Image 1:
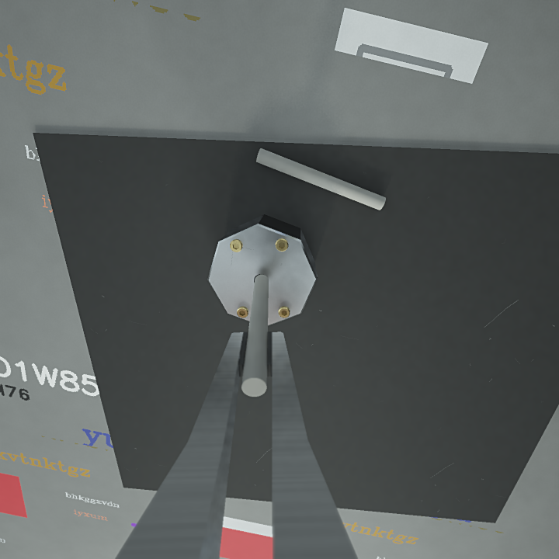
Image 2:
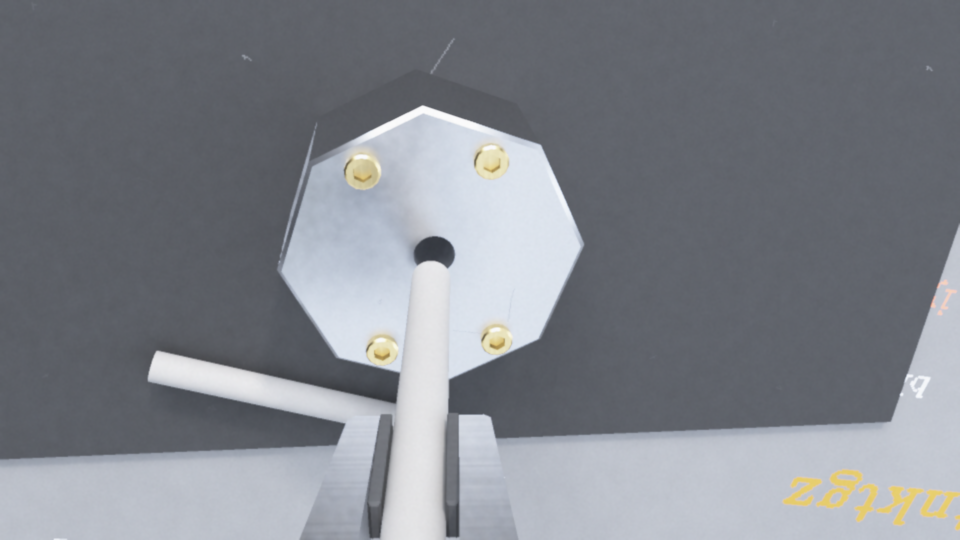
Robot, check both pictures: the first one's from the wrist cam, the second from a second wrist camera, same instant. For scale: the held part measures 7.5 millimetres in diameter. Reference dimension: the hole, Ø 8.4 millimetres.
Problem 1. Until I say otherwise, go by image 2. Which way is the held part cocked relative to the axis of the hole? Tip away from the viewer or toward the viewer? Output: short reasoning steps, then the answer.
Tip at (431, 278)
50 mm back along its center line: (420, 435)
If it were straight, that would be at (453, 447)
The difference has a component of 15.4 px toward the viewer
At about 5.68 px/mm, that's 15.4 / 5.68 = 2.7 mm
Its rear end leans asin(2.7 / 50) = 3° that way, so its tip points away from the viewer
Answer: Away
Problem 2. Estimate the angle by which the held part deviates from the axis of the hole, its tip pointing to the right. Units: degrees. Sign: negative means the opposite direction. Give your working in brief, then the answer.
Tip at (431, 278)
50 mm back along its center line: (420, 435)
If it were straight, that would be at (453, 447)
The difference has a component of 30.7 px to the left
At about 7.26 px/mm, that's 30.7 / 7.26 = 4.2 mm
Its rear end leans asin(4.2 / 50) = 5° that way, so its tip points to the right
Answer: 5
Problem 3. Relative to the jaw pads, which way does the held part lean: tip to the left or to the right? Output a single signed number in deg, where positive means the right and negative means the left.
0
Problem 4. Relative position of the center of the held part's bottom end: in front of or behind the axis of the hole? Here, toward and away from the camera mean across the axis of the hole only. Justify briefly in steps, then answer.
Image 2: tip at (431, 278), hole at (434, 255)
Image 1: tip at (261, 280), hole at (261, 281)
Let g be the gap along the axis, d the offset away from image 2's camera, and s the offset to the right in image 2
s ≈ -1.3 mm
In image 2 it looks 4.5 mm out along the axis: 0.45 g + 0.89 d + 0.01 s = 4.5
In image 1 it looks -0.2 mm out along the axis: 0.4 g - 0.84 d + 0.36 s = -0.2
Solving: g = 5.5 mm, d = 2.3 mm
Answer: Behind
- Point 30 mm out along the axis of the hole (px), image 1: (253, 306)
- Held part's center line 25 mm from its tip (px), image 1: (260, 304)
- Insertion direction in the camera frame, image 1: [0.06, -0.38, 0.92]
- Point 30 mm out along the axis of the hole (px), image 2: (446, 335)
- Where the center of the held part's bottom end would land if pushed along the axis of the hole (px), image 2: (429, 266)
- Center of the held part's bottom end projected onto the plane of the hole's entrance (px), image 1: (262, 277)
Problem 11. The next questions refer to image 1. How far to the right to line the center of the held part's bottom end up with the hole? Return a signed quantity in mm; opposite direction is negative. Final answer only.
-0.3
